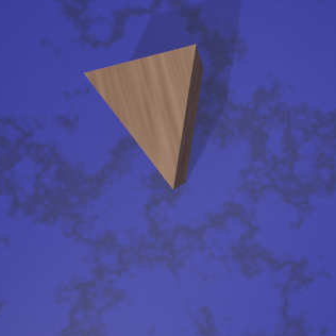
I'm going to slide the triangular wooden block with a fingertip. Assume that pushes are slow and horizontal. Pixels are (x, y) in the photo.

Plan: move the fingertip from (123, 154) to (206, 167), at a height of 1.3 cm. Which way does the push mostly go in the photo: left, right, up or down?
right

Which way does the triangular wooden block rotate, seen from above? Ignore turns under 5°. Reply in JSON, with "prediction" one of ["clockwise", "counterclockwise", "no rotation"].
{"prediction": "counterclockwise"}
